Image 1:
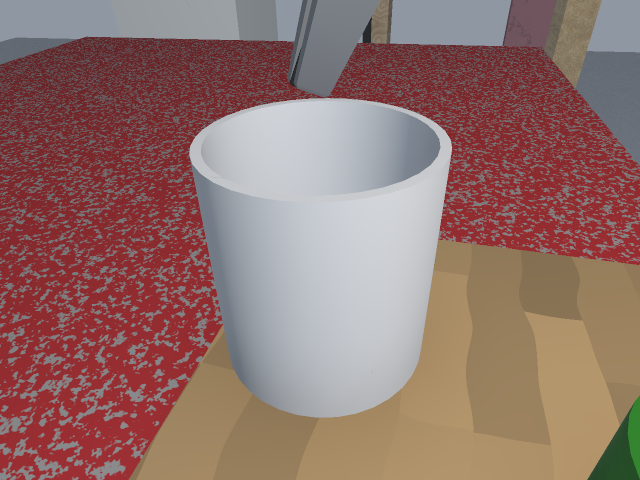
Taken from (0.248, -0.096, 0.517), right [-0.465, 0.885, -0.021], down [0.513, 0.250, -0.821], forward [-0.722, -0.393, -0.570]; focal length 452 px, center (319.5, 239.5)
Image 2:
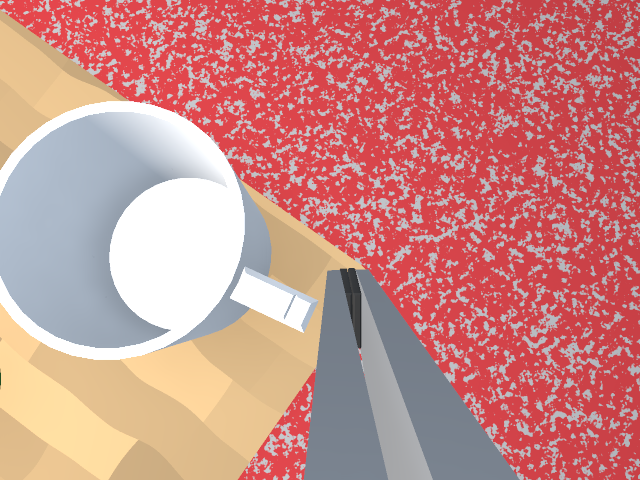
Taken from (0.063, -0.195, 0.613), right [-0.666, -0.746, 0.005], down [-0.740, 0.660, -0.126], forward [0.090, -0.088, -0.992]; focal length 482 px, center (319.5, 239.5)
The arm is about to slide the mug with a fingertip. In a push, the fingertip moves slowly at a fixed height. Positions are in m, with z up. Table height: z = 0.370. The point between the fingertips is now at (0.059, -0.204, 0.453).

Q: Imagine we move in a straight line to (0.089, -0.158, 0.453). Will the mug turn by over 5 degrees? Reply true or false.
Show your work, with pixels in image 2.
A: The push goes from (347, 293) to (181, 317).
In image 2, it goes mostly left.
The center of mass is at (177, 250). Projected to the push's height, it's at (138, 236).
The push's line passes below the center of mass.
Pushing left, below the center of mass, turns it clockwise.
Answer: true

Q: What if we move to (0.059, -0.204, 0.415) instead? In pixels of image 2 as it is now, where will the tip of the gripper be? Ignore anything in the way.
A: (341, 294)

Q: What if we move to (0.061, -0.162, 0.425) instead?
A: (258, 362)
